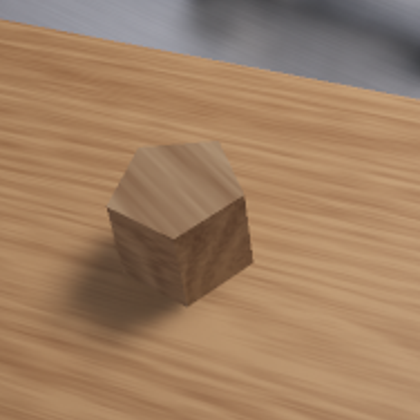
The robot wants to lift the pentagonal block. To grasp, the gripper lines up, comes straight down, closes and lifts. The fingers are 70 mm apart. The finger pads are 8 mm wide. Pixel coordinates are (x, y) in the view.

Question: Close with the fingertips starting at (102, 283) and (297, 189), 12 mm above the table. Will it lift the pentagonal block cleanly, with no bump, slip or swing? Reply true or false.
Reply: true
